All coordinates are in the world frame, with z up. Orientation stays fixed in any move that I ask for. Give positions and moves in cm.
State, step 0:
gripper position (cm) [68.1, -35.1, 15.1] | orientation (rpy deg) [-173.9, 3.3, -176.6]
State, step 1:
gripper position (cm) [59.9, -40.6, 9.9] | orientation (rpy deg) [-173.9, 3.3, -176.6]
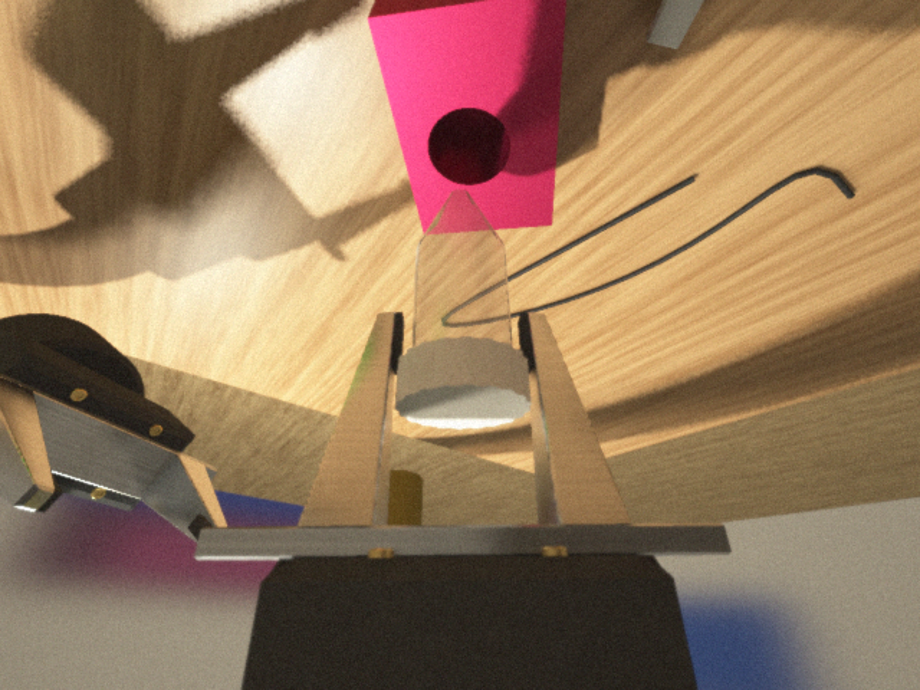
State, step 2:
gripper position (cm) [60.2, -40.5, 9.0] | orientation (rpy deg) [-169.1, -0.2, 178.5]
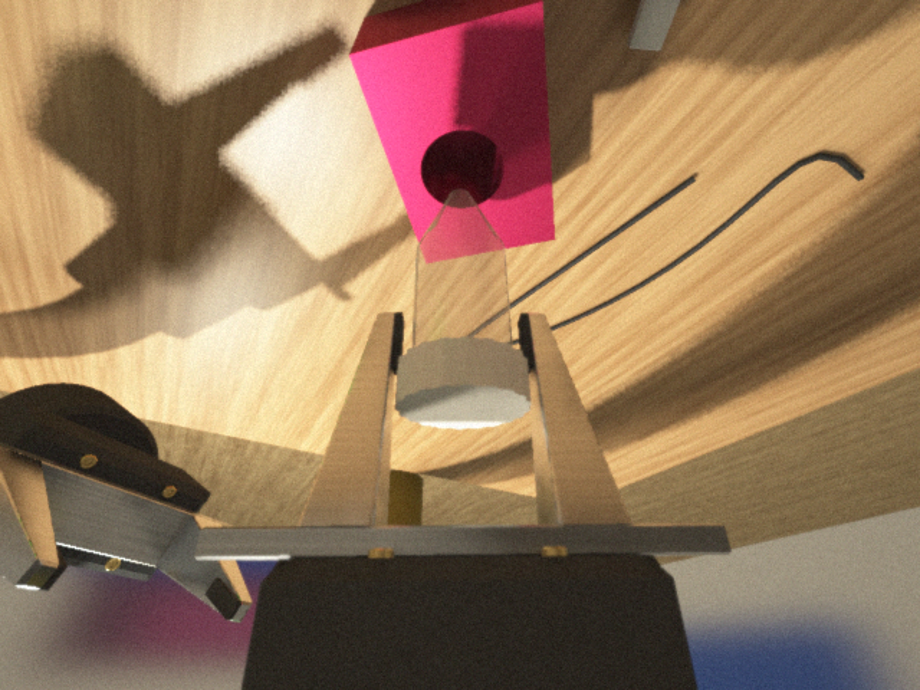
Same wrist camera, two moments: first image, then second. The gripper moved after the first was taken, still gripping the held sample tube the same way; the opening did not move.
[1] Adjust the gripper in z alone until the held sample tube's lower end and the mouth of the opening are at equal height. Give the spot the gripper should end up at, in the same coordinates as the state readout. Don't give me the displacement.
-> [60.2, -40.5, 8.3]

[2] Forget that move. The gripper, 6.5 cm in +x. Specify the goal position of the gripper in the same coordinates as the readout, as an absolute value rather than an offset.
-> [66.7, -40.5, 9.0]
